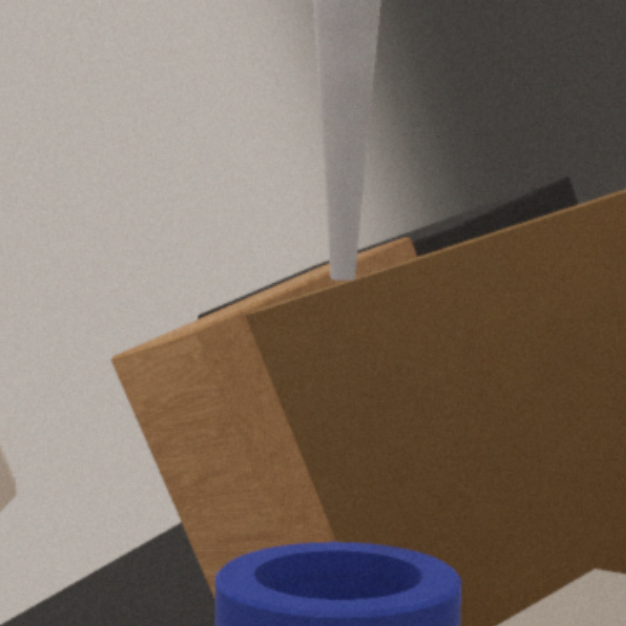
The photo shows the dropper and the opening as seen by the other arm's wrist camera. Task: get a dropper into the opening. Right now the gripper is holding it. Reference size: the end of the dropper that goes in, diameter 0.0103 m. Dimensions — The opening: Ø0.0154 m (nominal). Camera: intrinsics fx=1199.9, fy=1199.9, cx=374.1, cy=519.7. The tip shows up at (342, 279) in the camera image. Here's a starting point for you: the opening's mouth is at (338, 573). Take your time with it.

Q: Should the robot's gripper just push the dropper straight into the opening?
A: Yes. It's lined up and straight, so guide it straight in.

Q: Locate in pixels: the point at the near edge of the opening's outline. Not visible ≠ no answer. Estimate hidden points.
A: (338, 599)

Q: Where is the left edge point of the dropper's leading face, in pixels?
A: (330, 279)

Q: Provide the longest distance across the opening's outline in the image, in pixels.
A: 168 px

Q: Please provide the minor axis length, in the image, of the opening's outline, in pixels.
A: 49 px

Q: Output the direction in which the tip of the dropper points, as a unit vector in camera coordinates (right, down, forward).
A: [-0.02, 0.97, 0.25]

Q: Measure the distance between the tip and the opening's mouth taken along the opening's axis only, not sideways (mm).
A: 26.4 mm

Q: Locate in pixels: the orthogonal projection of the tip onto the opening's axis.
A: (342, 279)

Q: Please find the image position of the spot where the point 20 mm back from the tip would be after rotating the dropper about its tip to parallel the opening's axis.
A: (346, 29)

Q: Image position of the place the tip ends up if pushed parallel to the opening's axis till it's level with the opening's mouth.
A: (338, 573)
